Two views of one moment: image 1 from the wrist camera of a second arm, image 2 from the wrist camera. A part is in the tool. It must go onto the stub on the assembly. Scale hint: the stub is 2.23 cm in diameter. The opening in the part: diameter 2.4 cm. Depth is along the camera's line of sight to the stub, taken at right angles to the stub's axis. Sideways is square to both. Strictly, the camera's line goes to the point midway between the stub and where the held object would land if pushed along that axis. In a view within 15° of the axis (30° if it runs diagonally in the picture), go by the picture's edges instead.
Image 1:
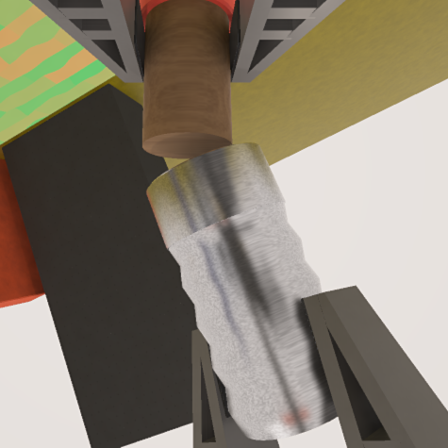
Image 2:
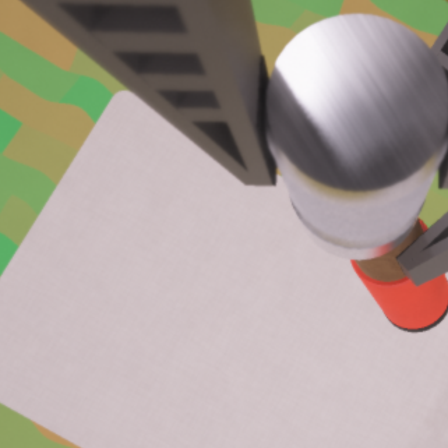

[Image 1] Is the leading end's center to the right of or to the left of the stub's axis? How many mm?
Right, 4.0 mm
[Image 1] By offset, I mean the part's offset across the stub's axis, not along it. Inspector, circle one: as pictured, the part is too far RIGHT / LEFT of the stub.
Right
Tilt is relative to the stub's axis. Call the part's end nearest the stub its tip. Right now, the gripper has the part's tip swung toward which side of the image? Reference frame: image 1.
Left
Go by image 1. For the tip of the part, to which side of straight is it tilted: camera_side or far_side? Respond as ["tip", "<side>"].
["tip", "far_side"]
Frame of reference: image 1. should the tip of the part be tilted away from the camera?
no
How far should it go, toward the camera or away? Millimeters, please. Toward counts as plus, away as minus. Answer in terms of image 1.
+2.7 mm
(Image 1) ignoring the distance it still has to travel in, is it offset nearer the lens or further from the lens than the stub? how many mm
further from the lens, 2.7 mm
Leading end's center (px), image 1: [203, 171]
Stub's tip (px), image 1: [187, 147]
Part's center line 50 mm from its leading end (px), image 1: [288, 375]
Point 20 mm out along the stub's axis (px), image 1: [187, 228]
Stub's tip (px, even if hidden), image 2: [361, 191]
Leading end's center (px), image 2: [357, 197]
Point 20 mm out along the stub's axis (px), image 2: [338, 147]
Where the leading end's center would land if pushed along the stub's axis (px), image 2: [363, 208]
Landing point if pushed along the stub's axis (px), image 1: [203, 150]
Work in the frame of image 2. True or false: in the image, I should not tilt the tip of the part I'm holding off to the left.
True
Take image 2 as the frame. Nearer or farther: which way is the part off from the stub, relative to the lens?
Nearer
